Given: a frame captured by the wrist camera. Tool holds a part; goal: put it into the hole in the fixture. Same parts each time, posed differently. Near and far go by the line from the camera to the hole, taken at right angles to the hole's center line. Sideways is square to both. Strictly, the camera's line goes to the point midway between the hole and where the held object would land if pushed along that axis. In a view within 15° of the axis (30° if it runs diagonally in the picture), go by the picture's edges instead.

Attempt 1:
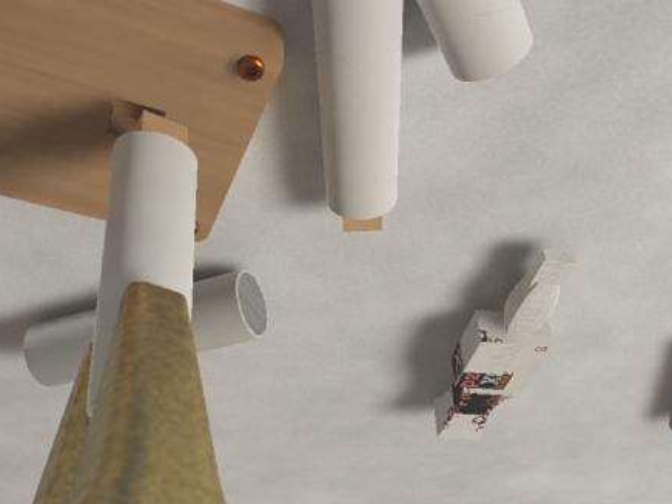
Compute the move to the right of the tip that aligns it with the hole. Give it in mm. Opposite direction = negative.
-4
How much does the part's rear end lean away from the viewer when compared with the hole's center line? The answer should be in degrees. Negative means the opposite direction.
2
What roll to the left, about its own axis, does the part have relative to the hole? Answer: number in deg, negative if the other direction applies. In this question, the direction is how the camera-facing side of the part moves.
-9
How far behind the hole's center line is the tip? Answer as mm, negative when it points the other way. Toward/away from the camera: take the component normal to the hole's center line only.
-4
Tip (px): (157, 132)

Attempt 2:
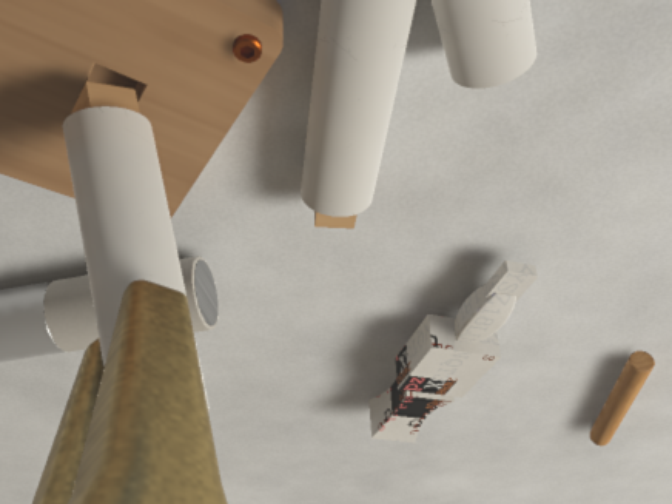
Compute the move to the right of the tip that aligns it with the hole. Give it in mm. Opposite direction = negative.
1
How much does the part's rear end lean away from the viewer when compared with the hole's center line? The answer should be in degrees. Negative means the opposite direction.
10
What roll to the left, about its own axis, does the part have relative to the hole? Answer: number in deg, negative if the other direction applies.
0
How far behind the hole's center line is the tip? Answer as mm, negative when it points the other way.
0
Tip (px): (102, 99)

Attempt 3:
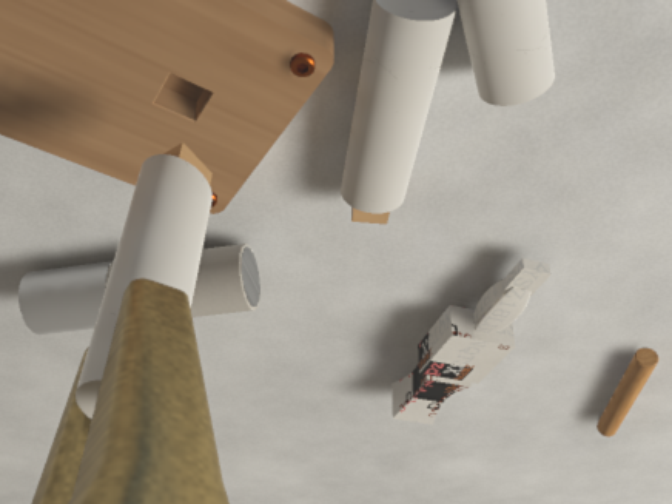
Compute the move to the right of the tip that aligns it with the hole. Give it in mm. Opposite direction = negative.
-2
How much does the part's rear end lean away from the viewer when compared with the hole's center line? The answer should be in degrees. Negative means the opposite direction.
-9
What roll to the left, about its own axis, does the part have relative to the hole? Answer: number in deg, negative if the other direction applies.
-25
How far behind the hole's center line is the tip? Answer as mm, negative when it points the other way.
0
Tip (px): (181, 166)

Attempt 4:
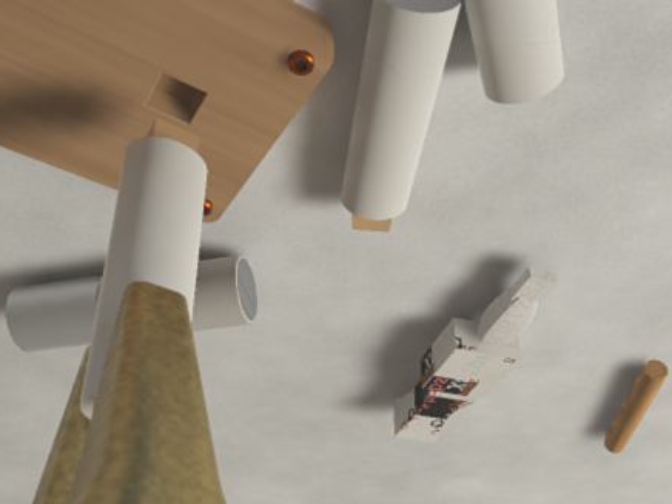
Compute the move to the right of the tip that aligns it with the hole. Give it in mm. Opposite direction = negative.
0
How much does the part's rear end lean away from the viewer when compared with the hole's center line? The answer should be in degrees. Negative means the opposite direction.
0
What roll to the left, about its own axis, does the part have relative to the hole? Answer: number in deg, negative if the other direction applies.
0
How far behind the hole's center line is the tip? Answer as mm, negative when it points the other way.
0
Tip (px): (169, 140)

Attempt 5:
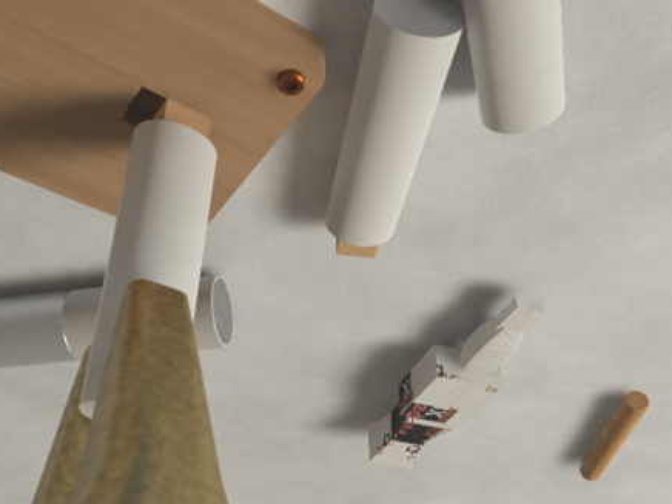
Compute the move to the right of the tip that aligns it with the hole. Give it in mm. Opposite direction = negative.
-5
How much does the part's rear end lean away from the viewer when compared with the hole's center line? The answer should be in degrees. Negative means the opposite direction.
7
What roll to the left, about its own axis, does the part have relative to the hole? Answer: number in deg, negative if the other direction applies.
0
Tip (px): (180, 120)

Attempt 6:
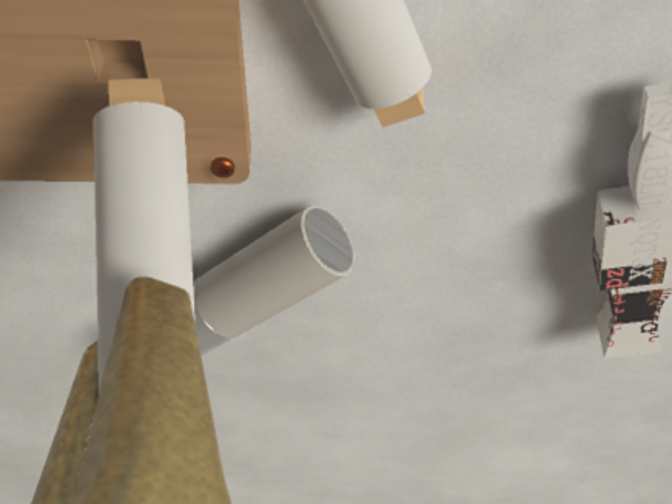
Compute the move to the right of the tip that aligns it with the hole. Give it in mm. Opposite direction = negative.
-4
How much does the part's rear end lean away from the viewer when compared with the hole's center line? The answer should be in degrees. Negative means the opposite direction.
13
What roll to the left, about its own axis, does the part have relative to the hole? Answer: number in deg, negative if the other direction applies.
-3
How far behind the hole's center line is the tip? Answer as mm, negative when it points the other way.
-2
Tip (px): (138, 93)

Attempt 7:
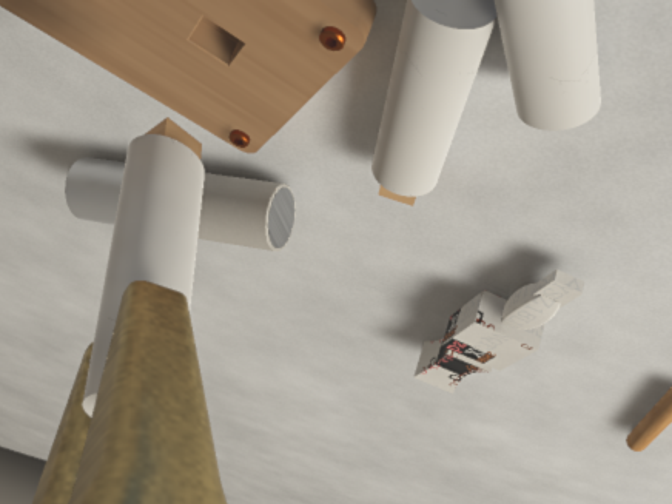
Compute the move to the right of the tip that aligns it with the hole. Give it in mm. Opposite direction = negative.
0
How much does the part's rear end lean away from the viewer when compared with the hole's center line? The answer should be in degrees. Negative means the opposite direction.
-18
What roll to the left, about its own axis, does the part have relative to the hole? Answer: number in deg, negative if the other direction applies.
-19
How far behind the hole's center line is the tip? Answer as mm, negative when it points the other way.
0
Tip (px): (169, 140)

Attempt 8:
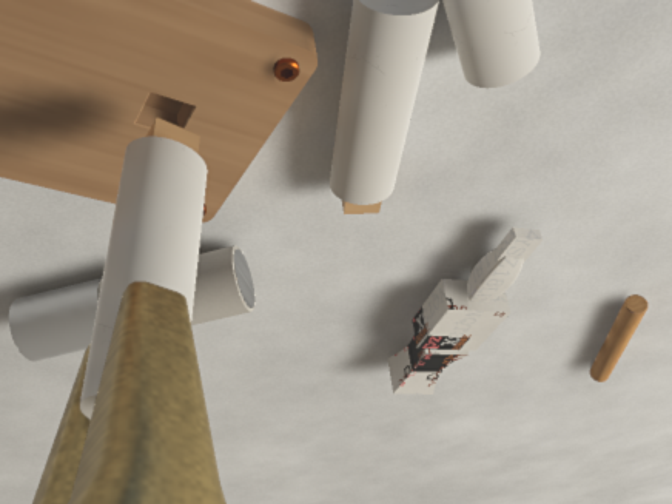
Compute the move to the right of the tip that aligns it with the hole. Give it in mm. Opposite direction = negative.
-1
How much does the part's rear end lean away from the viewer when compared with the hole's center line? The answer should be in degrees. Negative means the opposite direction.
-4
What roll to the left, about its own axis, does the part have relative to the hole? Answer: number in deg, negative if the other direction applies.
-1
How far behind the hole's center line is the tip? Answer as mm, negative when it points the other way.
-4
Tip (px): (169, 140)
